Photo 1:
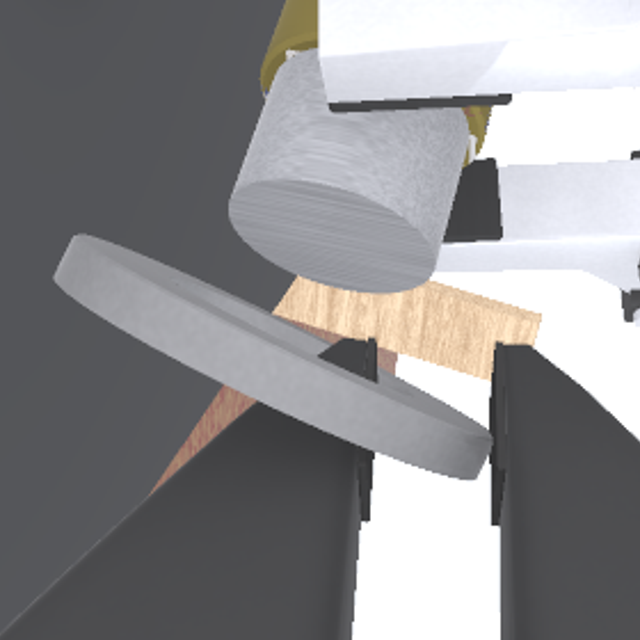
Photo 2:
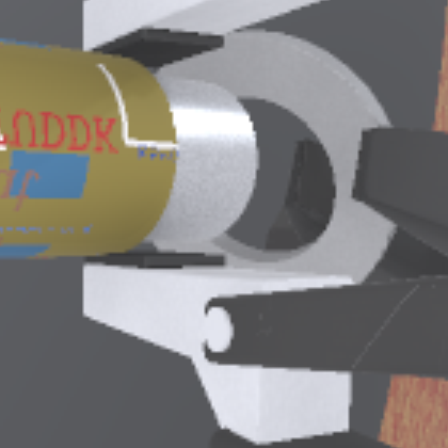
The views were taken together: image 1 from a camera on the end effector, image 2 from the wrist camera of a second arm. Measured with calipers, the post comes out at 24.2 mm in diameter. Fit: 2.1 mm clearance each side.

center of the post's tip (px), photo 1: (332, 241)
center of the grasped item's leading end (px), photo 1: (294, 336)
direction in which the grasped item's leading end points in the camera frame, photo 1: [0.45, -0.90, -0.01]
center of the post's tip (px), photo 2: (196, 161)
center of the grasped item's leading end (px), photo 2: (253, 182)
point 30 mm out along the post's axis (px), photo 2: (312, 170)
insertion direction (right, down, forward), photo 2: [-0.81, 0.00, -0.59]
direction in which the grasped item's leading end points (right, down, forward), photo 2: [-0.58, 0.36, -0.74]
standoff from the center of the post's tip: 13.5 mm
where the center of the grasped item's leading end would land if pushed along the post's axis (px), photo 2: (196, 179)
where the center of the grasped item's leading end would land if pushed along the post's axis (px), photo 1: (328, 229)
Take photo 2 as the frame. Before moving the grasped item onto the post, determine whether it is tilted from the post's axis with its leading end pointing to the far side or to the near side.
near side
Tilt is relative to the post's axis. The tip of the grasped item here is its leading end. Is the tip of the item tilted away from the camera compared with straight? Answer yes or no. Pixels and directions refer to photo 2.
no
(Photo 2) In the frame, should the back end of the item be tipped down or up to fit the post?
down
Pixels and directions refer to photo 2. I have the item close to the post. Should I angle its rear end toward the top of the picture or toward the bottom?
Bottom
